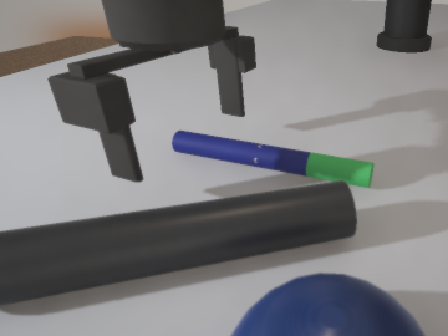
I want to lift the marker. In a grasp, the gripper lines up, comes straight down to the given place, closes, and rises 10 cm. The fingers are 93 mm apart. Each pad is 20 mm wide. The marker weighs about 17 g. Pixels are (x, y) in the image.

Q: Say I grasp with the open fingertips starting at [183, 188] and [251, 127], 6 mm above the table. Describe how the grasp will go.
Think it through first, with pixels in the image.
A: Way in: clear.
The fingers overlap it by 10 mm from their tips.
Width at the pads: 15 mm
Once gripped, the pads press on it head-on.
Weight: about 17 g
Center of mass: [268, 157], 34 mm horizontally from the middle of where it's gripped
The pads can hold that.
Answer: It's held firmly, and lifts cleanly.
